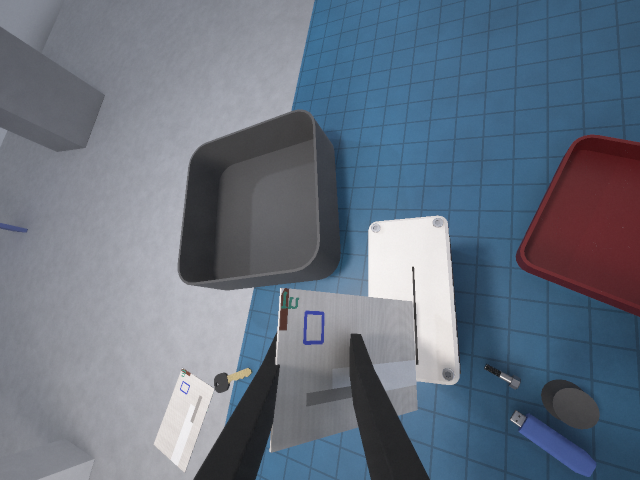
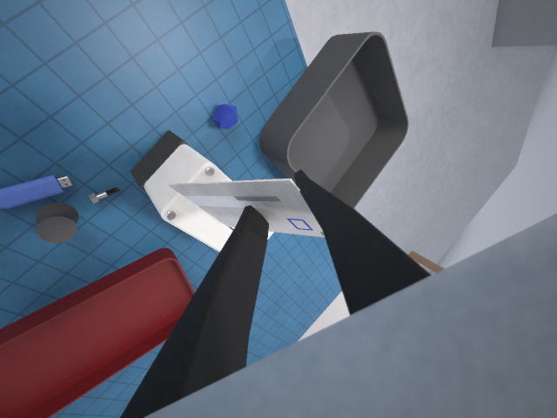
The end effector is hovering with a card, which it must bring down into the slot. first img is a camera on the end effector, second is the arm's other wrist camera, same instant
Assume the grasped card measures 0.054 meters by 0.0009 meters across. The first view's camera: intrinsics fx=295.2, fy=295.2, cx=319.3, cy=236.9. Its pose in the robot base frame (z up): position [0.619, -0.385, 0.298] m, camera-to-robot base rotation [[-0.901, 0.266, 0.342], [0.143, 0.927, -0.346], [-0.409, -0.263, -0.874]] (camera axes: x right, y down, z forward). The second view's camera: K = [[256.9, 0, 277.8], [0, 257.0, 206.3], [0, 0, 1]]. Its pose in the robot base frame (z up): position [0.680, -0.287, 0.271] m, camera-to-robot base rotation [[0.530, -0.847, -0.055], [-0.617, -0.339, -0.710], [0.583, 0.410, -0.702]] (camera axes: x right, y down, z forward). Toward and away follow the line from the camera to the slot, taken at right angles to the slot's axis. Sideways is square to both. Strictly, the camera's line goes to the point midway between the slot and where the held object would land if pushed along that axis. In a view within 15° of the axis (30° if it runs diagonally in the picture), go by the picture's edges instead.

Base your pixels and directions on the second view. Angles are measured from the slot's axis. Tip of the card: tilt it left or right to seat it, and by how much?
Right by 25°
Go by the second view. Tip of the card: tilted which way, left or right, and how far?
25° to the left
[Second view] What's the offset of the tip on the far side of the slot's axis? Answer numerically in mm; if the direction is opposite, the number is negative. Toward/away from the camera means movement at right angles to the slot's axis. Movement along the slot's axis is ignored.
-20.4
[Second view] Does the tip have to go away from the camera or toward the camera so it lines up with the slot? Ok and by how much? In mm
Away, 20.4 mm
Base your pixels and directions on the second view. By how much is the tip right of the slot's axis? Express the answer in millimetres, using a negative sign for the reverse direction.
-3.0
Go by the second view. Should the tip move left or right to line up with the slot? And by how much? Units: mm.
Right, 3.0 mm
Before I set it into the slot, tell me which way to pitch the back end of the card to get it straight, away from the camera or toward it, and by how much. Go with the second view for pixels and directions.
Away from the camera by 6°
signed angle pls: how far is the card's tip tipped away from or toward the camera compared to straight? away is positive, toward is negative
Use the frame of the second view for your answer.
+6°
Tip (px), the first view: (414, 353)
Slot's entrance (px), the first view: (415, 313)
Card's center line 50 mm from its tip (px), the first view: (347, 358)
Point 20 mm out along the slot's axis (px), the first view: (410, 312)
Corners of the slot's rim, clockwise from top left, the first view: (412, 268), (414, 268), (418, 362), (416, 362)
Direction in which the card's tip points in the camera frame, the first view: [0.77, 0.19, 0.61]
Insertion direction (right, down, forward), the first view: [0.41, 0.26, 0.87]
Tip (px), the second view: (201, 207)
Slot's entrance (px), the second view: (217, 218)
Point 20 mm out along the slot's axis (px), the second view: (230, 231)
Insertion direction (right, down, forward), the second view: [-0.58, -0.41, 0.70]
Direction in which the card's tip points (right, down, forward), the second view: [-0.80, -0.03, 0.60]
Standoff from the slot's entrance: 6.5 mm
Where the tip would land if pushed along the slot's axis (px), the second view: (197, 203)
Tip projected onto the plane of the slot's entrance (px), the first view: (415, 352)
